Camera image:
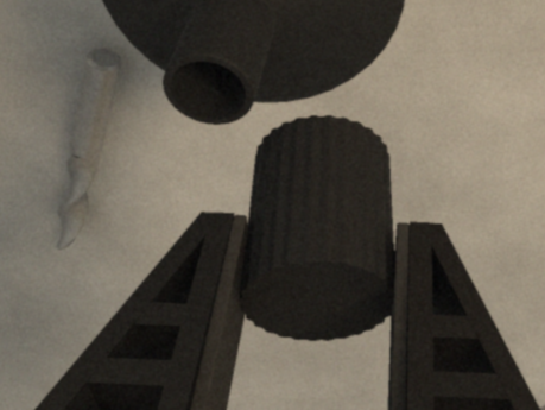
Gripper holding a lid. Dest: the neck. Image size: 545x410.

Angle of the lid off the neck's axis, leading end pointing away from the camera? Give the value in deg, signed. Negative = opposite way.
-5.0
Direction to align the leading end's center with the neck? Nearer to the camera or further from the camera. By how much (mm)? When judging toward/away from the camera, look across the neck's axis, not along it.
nearer, 2.0 mm
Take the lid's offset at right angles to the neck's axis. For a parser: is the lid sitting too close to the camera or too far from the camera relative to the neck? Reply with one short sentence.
It is too far from the camera.
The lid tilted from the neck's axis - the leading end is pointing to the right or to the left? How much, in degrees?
left, 6.4 degrees
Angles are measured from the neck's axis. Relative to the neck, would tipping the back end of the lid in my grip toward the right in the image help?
No
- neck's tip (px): (208, 91)
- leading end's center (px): (323, 160)
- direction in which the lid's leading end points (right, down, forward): [-0.06, -0.70, 0.71]
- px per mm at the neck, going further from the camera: 4.9
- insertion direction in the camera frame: [0.02, -0.62, 0.79]
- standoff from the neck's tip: 6.8 mm
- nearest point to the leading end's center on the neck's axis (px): (197, 120)
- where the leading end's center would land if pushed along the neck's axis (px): (327, 130)
